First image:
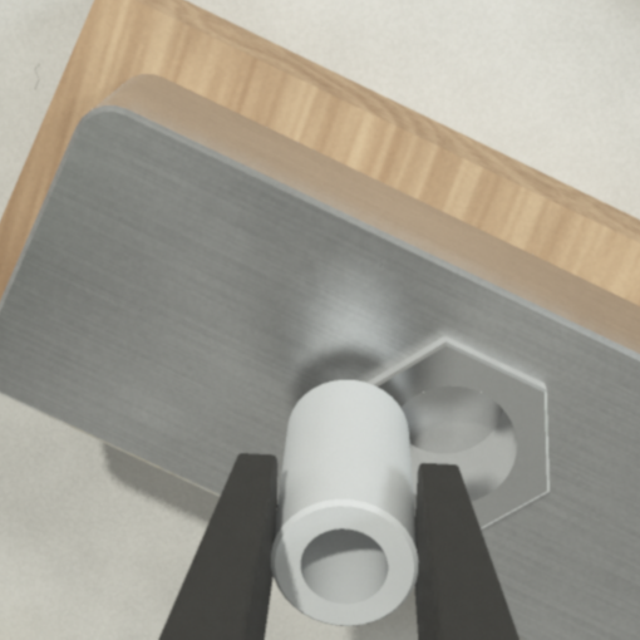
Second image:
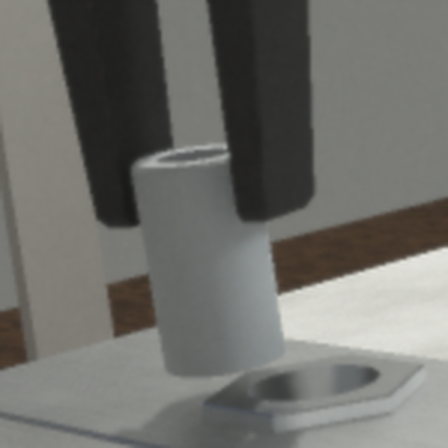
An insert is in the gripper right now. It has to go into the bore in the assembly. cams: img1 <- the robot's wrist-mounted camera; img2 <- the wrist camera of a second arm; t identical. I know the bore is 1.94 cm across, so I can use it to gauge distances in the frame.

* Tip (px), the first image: (347, 434)
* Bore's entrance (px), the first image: (451, 445)
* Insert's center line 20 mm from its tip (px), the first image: (345, 513)
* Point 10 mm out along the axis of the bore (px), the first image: (456, 480)
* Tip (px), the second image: (225, 359)
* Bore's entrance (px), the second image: (314, 382)
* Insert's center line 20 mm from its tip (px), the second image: (204, 229)
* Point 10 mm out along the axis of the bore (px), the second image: (305, 316)
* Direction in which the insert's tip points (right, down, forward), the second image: [0.10, 0.97, 0.22]
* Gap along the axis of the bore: 3.1 mm
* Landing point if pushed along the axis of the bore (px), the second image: (228, 379)
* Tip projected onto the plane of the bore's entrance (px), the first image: (348, 425)
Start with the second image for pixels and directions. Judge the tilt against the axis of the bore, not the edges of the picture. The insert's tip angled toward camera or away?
away
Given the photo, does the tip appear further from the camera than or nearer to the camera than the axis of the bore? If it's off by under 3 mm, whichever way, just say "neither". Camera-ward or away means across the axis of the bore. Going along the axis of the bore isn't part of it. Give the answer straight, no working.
Further
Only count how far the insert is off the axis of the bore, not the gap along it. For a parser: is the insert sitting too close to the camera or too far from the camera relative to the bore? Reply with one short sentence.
It is too far from the camera.
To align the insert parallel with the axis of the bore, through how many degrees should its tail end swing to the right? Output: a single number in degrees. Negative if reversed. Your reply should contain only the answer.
+1.1
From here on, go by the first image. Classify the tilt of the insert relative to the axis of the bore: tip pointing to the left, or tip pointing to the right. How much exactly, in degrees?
Right, 0.1°
